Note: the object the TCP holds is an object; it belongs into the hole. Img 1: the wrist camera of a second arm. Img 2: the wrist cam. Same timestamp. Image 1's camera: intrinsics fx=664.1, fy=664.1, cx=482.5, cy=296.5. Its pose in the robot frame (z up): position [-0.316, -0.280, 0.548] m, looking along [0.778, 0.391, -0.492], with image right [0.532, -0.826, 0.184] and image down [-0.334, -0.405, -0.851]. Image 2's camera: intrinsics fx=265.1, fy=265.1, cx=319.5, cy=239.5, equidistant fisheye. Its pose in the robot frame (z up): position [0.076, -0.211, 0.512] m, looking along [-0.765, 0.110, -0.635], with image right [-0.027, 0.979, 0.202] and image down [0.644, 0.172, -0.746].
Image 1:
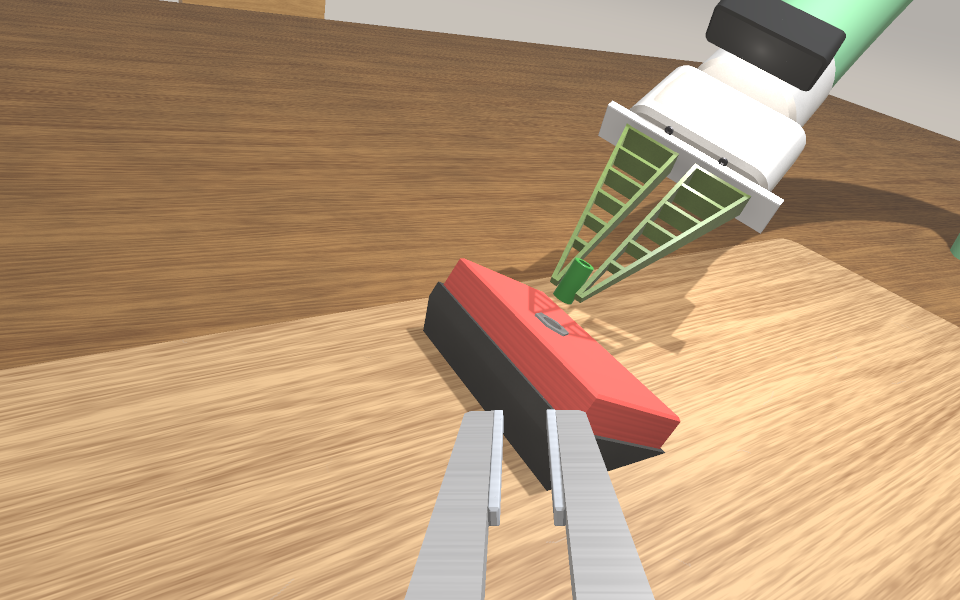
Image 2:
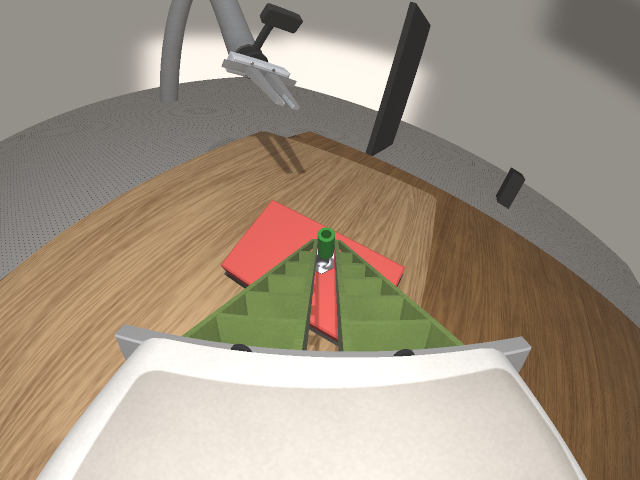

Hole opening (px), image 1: (552, 323)
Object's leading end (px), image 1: (562, 298)
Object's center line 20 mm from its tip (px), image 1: (584, 263)
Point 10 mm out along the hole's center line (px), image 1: (564, 306)
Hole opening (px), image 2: (321, 260)
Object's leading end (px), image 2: (325, 252)
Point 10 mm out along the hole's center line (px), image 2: (321, 254)
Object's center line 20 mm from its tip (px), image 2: (326, 234)
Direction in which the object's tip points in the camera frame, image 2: [0.00, 0.56, 0.83]
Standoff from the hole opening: 12.6 mm
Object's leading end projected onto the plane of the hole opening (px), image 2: (325, 259)
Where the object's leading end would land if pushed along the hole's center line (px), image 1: (547, 319)
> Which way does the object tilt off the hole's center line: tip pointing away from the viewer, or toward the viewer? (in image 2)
Toward
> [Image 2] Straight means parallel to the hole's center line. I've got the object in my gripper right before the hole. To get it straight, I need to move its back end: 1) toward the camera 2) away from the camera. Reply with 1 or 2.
1
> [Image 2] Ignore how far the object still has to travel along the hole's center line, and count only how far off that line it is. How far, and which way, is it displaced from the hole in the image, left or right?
2.8 mm right
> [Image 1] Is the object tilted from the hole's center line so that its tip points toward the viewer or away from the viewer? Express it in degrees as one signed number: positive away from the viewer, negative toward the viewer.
6
